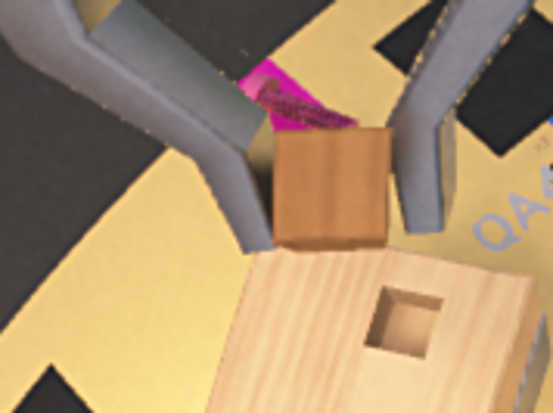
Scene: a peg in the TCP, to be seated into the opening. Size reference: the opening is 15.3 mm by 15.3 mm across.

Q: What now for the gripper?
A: Tilt the peg's top 12° to the left and 17° toward the top of the picture, pivoting on its bottom. Roll it 16° clockwise, as seen from its top. Shift the peg 3.8 mm to the left and 1.2 mm toward the top of the picture. Then push it straight in.

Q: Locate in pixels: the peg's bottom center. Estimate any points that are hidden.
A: [341, 208]

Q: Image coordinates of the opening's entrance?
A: [403, 322]

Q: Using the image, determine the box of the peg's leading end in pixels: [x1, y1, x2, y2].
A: [300, 168, 384, 250]

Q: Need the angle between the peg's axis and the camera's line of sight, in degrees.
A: 5

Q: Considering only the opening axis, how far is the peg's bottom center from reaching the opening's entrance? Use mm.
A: 75.8 mm

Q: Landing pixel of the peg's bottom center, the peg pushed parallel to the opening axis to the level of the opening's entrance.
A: [419, 326]

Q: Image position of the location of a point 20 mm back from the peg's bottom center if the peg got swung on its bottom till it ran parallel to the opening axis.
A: [309, 159]
